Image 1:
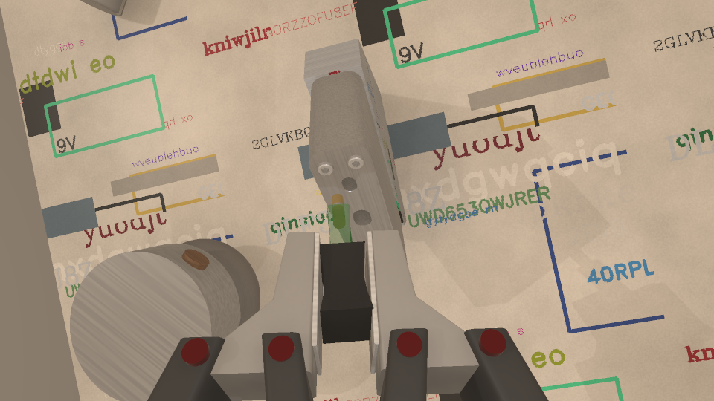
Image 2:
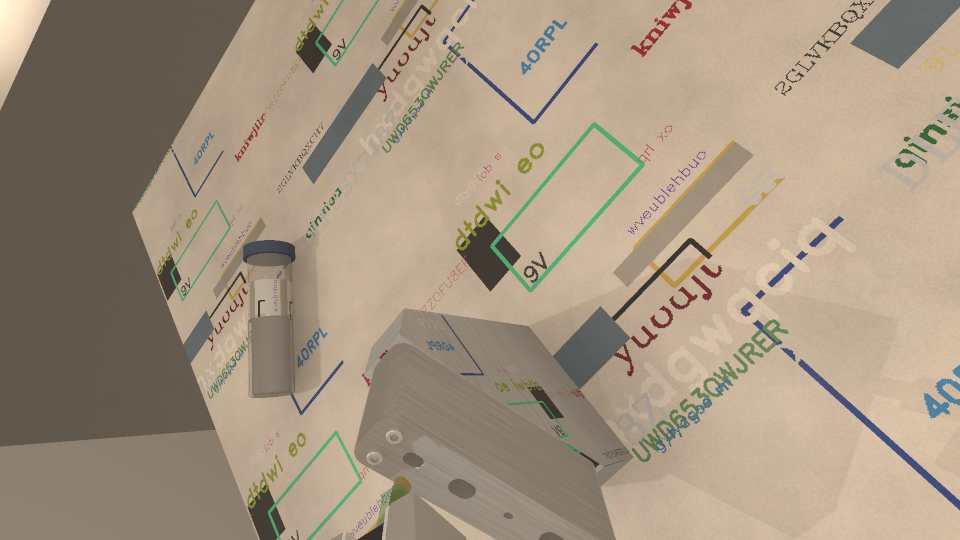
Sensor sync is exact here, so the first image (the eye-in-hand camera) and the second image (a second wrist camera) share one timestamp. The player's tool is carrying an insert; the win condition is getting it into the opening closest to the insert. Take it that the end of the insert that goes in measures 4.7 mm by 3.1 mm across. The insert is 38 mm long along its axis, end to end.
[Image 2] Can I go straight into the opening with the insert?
Not yet. Tilt the insert's back end 3 deg to the right and 6 deg away from the viewer, pivoting on its tip. Twist it 15 deg anticlockwise, as seen from its back end. Move the insert 1.8 mm to the right and 3.0 mm toward the viewer. Then slide it straight in.
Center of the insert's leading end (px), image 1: (337, 199)
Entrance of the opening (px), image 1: (349, 184)
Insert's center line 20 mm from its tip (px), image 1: (341, 257)
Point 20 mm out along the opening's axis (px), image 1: (352, 243)
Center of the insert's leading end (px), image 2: (402, 483)
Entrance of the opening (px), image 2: (413, 460)
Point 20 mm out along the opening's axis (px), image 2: (405, 527)
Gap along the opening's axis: 4.7 mm
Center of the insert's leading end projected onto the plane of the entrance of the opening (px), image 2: (404, 469)
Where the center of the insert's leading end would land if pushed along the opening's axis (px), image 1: (337, 187)
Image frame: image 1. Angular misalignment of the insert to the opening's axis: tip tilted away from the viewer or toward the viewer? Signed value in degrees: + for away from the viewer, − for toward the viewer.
+6
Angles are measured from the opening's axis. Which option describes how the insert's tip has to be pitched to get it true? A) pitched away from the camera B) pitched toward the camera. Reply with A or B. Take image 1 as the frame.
B
